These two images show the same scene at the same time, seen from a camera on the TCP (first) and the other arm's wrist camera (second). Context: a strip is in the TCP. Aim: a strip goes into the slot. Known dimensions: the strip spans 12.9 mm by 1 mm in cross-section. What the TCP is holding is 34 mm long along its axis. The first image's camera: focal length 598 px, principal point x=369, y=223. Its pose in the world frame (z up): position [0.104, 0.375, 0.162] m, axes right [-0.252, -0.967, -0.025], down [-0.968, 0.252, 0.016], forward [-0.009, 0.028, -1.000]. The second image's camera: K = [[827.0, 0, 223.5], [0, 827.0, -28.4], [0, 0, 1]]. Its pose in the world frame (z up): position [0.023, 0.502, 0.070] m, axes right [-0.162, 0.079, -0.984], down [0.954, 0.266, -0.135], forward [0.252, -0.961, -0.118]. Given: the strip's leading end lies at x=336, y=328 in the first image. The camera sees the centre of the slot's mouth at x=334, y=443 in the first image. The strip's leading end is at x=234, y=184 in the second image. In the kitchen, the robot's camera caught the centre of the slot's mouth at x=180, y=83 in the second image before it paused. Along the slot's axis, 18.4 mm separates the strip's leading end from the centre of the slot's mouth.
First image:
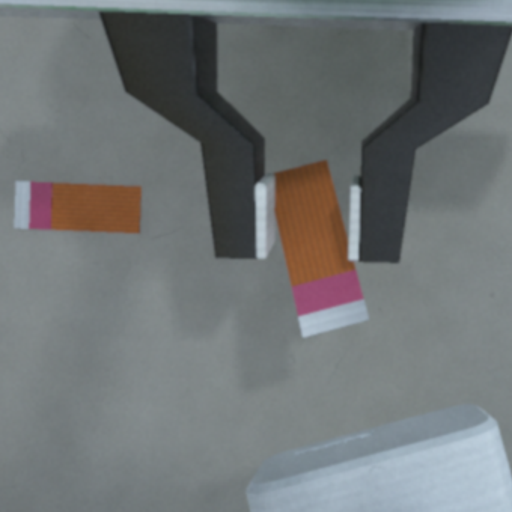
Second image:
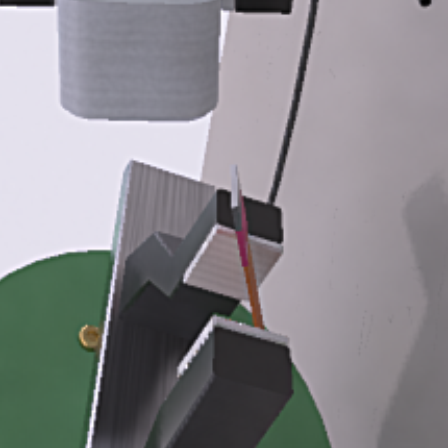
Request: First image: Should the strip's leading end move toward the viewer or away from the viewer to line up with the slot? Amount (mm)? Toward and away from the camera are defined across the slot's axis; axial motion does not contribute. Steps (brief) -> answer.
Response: The first image: tip at x=336, y=328, slot at x=334, y=443
The second image: tip at x=234, y=184, slot at x=180, y=83
Let g be the gap along the axis, d the offset away from the first image's camera, and s the offset to the right in the first image
s ≈ 5.2 mm
In the first image it looks 19.6 mm out along the axis: 0.98 g + 0.2 d = 19.6
In the second image it looks 8.5 mm across the axis (right is positive): 0.99 d + 0.11 s = 8.5
Solving: g = 18.4 mm, d = 8.0 mm
So: toward, 8.0 mm
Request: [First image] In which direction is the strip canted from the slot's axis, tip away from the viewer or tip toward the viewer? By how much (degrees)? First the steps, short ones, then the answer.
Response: If it were straight, the strip would be seen about 88° from end-on
It's seen about 99° from end-on
Its rear end leans 99 - 88 = 11° away from the viewer, so its tip points toward the viewer
So: toward, 11 degrees
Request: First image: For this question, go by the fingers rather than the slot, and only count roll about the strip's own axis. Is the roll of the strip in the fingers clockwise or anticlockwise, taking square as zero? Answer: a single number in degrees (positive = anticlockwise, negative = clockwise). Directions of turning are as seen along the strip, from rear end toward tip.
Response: -3
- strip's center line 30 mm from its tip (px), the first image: x=301, y=186
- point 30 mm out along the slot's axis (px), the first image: x=293, y=272
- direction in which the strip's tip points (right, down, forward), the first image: [0.26, 0.92, -0.31]
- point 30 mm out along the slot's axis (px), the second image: x=177, y=267
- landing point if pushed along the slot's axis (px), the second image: x=238, y=72
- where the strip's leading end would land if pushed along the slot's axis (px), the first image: x=360, y=426
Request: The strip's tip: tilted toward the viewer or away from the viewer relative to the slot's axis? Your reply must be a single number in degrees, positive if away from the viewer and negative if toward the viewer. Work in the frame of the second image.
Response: +1
